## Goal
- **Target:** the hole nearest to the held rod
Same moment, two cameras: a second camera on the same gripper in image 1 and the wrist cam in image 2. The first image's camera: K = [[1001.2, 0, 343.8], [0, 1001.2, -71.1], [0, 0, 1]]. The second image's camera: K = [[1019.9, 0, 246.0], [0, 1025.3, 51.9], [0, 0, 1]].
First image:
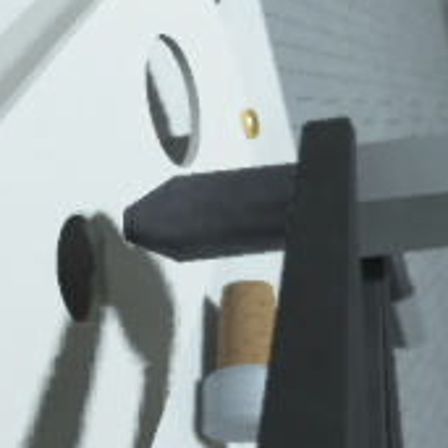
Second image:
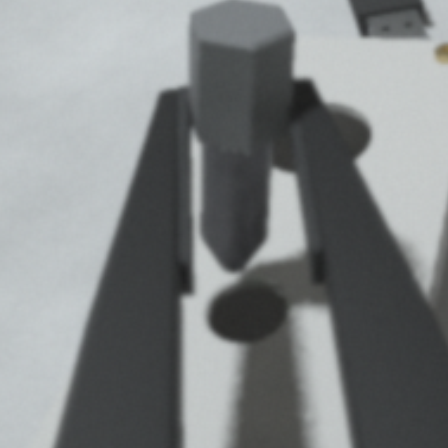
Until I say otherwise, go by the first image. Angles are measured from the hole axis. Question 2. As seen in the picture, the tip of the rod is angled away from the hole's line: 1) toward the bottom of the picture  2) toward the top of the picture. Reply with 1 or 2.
2
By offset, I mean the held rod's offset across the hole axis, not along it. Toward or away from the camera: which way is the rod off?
Away from the camera
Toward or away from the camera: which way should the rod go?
Toward the camera
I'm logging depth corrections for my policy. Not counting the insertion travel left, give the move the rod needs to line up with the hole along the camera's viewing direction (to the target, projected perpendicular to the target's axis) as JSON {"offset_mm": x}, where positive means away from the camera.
{"offset_mm": -1.7}
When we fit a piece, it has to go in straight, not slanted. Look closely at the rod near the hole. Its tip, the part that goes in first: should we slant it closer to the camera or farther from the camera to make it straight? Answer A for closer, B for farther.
B
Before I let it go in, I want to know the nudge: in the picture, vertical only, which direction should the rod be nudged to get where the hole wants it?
Down
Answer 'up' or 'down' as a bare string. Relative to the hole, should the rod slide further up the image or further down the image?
down
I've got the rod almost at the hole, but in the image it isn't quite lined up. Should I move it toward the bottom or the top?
bottom
